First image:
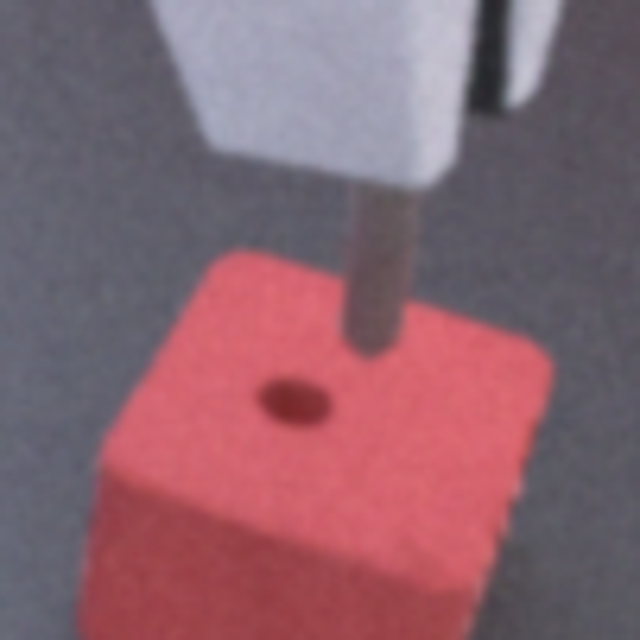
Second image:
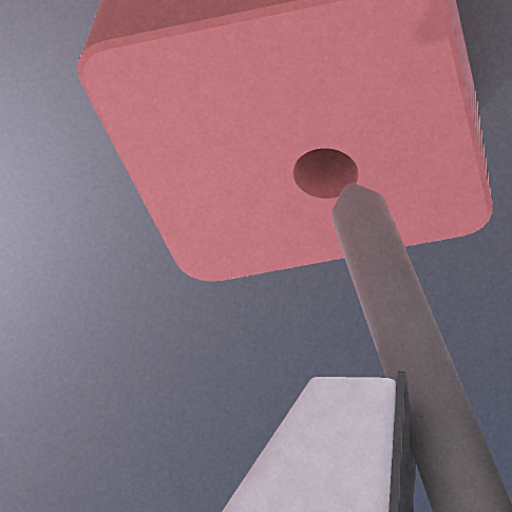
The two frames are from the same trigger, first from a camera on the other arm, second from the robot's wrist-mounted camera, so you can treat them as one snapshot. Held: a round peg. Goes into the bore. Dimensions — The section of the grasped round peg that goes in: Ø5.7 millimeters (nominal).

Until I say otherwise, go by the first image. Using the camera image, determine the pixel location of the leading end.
(367,353)
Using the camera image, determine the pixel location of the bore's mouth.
(295,401)
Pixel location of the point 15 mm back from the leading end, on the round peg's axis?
(381,238)
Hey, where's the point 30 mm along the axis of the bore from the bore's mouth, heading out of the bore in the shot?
(352,134)
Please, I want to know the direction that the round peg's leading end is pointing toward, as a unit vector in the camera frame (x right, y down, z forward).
[0.08, 0.63, 0.77]
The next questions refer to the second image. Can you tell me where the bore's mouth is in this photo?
(325,173)
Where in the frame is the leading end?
(351,191)
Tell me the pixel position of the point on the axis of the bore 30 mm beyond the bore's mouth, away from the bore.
(317,378)
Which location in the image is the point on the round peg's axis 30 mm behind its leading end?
(438,419)
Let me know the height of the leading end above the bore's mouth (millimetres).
12 mm
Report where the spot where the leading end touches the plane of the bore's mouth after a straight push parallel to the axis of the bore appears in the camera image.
(351,123)
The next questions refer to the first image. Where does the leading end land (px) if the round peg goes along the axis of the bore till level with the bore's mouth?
(344,451)
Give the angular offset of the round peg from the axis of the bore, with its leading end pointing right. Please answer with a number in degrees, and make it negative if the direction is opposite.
+4.4
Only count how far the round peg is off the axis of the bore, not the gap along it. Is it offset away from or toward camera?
Toward
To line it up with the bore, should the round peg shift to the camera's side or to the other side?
the other side
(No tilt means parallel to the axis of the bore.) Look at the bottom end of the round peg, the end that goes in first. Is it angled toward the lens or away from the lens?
away
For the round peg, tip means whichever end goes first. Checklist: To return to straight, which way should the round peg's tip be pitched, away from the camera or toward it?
The tip should be pitched 13.3° toward the camera.
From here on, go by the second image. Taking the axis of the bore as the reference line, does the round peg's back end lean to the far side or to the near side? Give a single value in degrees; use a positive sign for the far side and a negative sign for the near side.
-1.4
